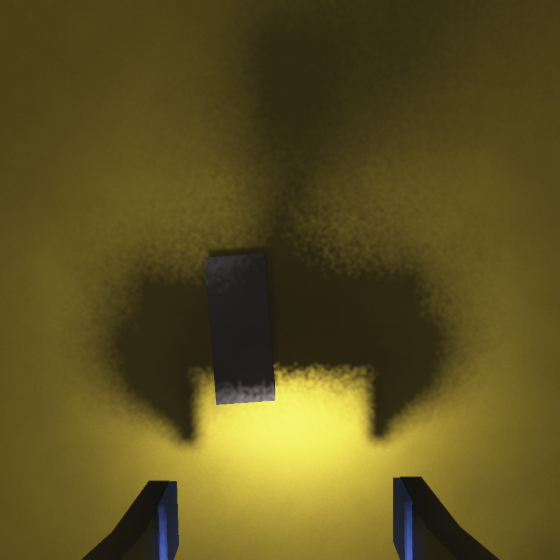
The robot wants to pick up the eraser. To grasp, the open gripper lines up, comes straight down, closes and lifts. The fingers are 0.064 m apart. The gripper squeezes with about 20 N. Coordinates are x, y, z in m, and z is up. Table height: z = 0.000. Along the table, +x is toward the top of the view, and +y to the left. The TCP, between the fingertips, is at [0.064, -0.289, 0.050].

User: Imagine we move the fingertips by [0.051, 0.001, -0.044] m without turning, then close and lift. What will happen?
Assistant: It's held firmly, and lifts cleanly.
